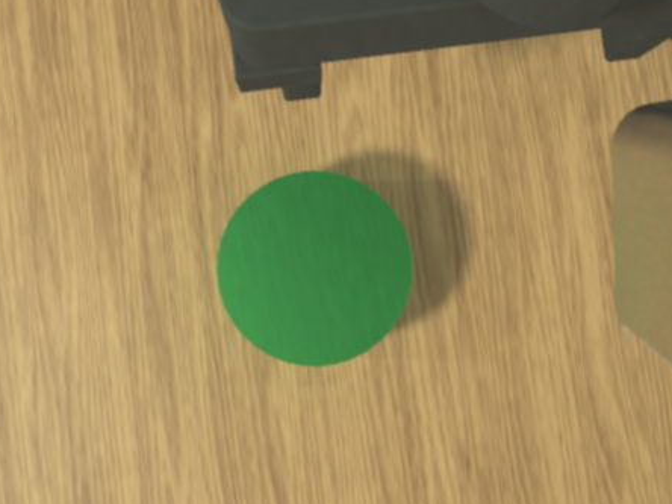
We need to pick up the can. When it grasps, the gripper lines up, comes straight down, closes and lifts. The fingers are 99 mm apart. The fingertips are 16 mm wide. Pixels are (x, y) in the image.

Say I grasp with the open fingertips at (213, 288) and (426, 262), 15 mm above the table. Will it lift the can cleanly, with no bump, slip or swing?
Yes.
